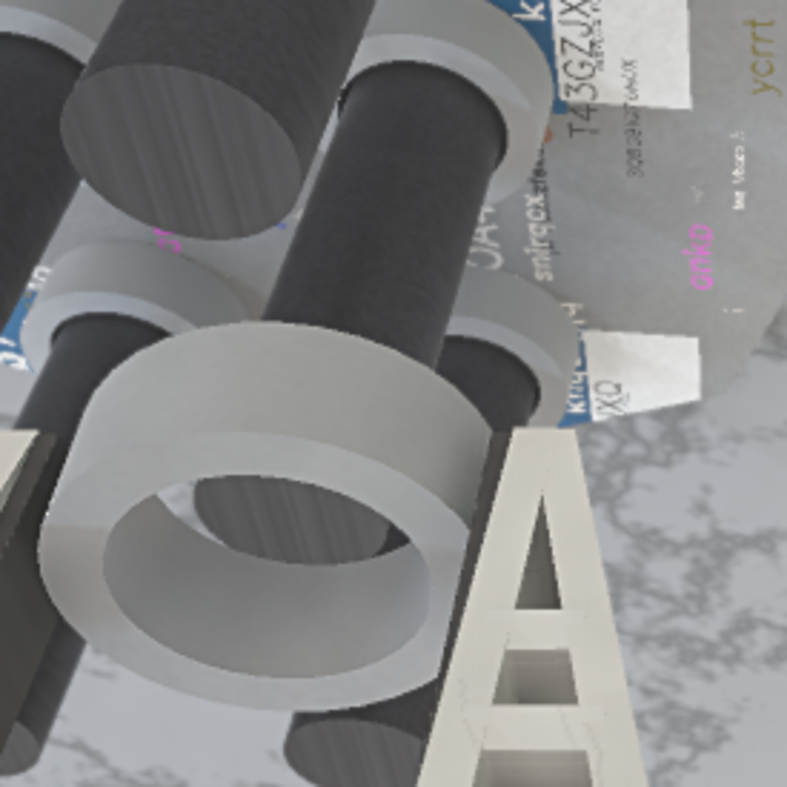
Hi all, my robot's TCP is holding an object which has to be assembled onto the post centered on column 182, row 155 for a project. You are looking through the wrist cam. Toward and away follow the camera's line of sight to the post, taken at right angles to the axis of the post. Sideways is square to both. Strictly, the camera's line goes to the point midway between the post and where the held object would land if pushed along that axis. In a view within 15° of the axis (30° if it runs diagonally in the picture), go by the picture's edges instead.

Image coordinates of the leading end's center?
(298, 468)
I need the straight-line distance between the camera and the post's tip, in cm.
13.6 cm
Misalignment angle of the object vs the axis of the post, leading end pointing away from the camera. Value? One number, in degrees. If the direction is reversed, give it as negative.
+6
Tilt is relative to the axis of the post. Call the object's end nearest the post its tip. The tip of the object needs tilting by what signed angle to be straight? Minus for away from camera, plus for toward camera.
+6°
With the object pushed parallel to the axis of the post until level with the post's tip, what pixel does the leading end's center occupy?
(400, 174)
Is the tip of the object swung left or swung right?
It's swung left.
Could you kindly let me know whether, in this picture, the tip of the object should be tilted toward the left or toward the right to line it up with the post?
The tip should be tilted toward the right.
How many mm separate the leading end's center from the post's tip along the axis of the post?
26.2 mm
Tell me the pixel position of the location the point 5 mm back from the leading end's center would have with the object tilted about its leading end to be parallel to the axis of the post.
(275, 536)
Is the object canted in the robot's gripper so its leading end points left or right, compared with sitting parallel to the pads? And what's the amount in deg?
left, 3°
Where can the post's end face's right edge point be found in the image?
(297, 199)
